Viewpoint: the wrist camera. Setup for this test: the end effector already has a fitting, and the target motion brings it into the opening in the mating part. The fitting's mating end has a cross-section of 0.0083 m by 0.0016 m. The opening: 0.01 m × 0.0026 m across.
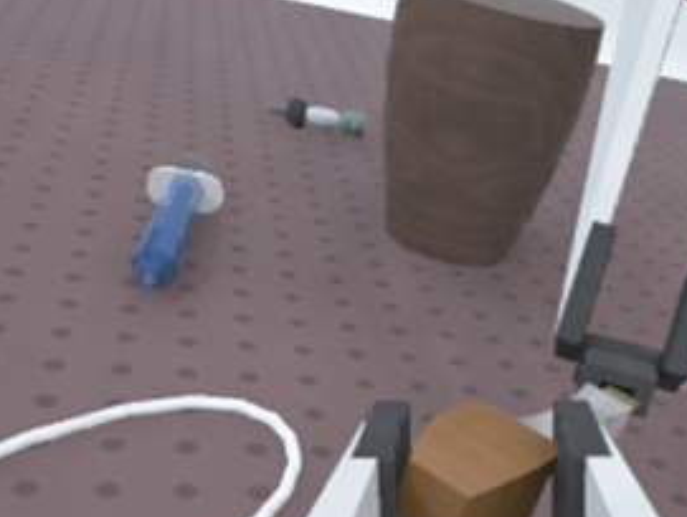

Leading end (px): [623, 397]
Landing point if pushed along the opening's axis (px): [624, 393]
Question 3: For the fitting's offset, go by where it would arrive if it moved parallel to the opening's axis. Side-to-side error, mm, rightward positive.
2.2 mm
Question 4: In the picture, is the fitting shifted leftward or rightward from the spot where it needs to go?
It's shifted rightward.
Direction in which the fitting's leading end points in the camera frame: [0.49, -0.18, 0.85]
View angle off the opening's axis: 17°
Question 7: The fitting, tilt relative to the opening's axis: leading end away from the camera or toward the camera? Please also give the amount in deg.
Away, 4°
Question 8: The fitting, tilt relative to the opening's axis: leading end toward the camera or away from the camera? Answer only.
Away
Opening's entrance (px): [614, 390]
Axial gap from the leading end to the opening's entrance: 3.7 mm
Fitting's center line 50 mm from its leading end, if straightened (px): [616, 486]
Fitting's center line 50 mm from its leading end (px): [525, 452]
